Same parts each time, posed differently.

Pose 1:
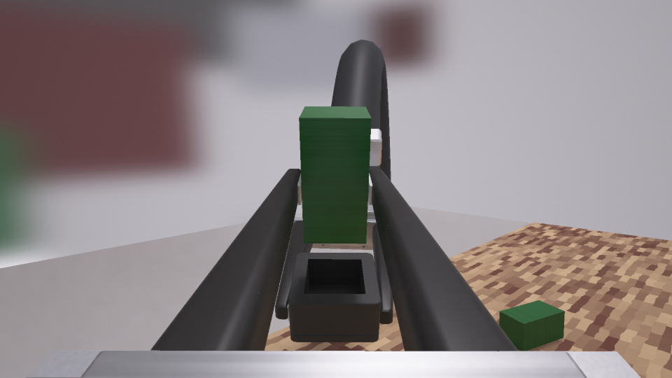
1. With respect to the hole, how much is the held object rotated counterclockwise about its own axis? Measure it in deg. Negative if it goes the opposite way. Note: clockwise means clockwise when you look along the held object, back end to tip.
0

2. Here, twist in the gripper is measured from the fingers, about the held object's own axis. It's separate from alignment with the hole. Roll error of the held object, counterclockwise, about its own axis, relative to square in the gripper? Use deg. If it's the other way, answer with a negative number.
0
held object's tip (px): [334, 228]
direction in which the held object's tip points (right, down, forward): [0.00, 0.93, 0.38]

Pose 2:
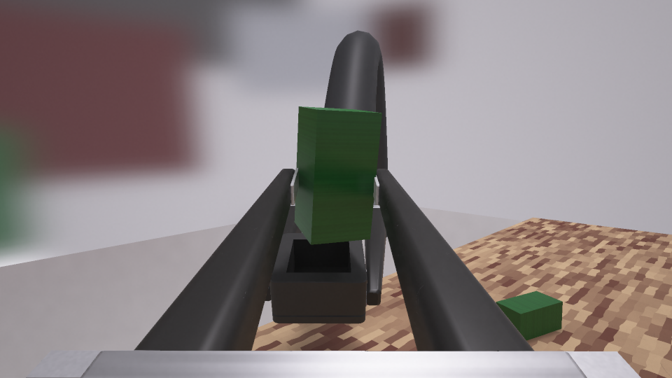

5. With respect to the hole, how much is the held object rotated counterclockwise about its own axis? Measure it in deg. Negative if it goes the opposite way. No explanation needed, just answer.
20

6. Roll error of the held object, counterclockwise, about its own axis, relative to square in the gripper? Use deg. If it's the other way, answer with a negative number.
21
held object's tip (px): [330, 230]
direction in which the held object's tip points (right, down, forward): [-0.06, 0.97, 0.25]

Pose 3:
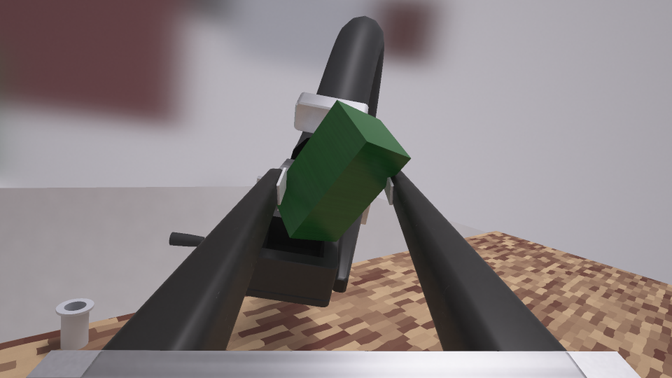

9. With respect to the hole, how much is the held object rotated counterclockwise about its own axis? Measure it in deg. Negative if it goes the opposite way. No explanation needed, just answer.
32

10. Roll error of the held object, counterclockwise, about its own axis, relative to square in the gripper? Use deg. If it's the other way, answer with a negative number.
28
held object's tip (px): [304, 217]
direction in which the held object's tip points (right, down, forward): [-0.57, 0.70, 0.44]

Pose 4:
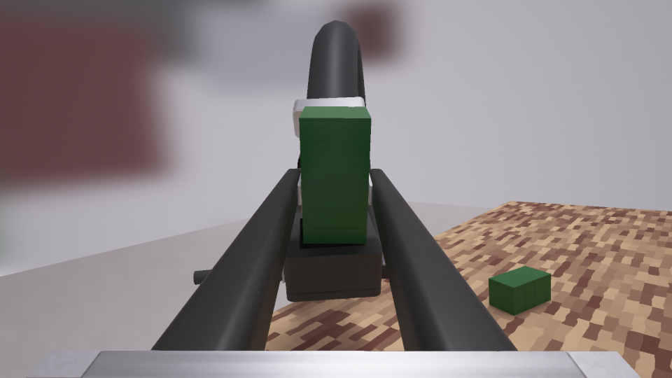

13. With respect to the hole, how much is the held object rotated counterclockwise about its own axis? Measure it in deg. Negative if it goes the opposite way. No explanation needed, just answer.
-5

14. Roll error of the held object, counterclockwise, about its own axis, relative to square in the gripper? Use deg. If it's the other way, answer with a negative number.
0
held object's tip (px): [334, 228]
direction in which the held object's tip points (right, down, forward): [0.00, 0.93, 0.38]

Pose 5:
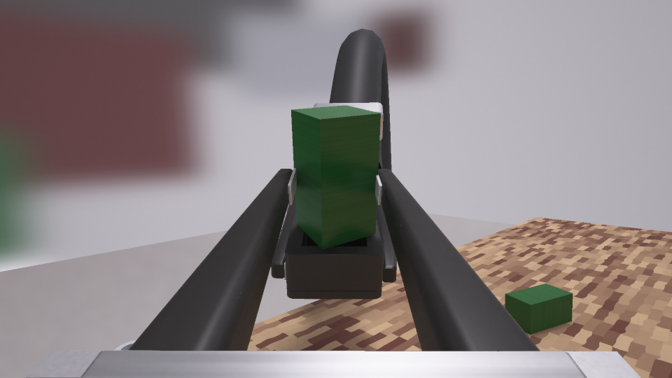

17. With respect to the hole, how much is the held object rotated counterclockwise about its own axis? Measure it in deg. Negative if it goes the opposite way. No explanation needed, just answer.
29

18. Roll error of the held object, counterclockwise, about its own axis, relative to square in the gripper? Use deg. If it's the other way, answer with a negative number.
29
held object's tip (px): [334, 228]
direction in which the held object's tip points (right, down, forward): [0.00, 0.93, 0.36]
